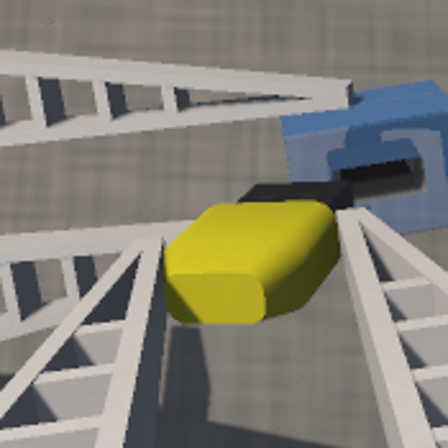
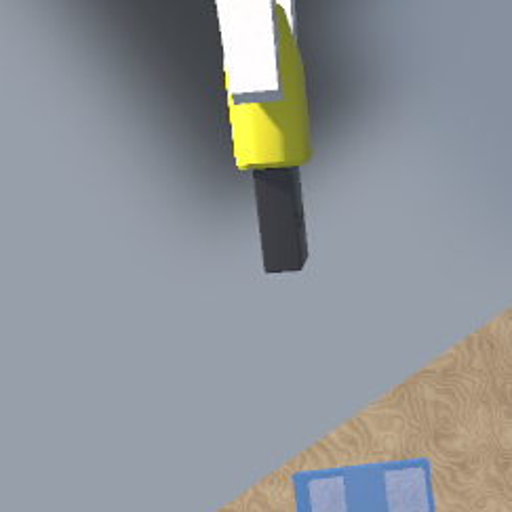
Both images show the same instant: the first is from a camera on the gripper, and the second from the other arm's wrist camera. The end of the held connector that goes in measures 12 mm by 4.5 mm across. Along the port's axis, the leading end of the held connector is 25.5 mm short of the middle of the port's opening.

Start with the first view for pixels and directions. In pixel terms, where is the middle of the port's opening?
(379, 181)
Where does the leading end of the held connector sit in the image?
(305, 199)
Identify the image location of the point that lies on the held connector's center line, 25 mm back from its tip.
(230, 281)
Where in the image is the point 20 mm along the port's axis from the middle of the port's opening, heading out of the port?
(397, 221)
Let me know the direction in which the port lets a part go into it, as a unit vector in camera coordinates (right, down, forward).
[-0.07, -0.19, 0.98]
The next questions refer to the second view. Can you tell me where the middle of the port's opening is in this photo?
(363, 469)
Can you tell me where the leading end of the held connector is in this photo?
(287, 265)
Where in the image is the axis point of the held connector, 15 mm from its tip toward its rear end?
(273, 138)
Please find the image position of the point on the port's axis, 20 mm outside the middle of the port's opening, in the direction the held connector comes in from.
(346, 319)
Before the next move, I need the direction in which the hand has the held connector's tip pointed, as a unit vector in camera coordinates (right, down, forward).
[0.07, 0.95, 0.31]
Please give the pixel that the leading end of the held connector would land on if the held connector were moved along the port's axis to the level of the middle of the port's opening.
(310, 470)
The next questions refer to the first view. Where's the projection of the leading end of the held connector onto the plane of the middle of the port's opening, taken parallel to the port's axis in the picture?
(295, 150)
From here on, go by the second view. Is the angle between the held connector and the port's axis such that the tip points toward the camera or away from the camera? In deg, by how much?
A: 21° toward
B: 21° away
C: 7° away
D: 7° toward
B
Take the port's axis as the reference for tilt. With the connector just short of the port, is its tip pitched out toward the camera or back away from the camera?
Back away from the camera
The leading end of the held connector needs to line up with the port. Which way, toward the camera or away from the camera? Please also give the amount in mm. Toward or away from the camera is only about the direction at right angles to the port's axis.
away, 10 mm
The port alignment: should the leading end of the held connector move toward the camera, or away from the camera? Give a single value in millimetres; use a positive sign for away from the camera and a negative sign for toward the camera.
10
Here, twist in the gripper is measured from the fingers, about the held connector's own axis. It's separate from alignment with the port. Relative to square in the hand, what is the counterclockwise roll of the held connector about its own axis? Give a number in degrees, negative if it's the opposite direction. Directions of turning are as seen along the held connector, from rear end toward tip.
0
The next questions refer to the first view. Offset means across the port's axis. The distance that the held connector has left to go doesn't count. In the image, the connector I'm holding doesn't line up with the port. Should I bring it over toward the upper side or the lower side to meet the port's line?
lower
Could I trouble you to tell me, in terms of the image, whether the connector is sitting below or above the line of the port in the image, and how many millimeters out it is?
Above, 4 mm
